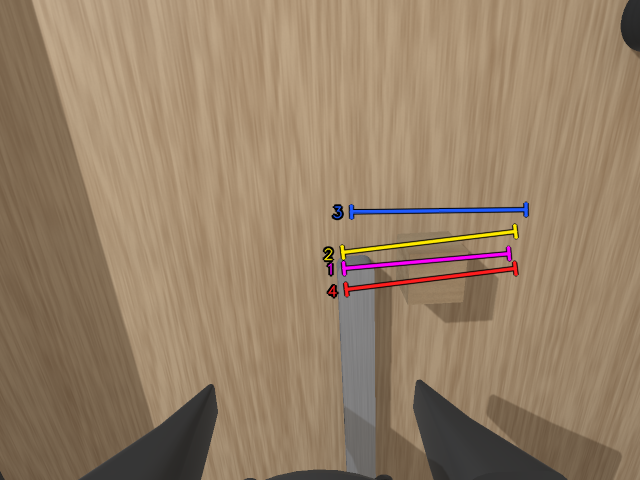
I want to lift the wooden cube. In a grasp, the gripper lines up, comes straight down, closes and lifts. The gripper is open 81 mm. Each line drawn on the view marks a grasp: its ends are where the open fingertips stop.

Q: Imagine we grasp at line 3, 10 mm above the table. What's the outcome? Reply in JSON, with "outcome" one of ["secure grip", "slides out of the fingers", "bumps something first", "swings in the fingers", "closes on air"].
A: {"outcome": "closes on air"}

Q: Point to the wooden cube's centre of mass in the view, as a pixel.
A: [428, 266]
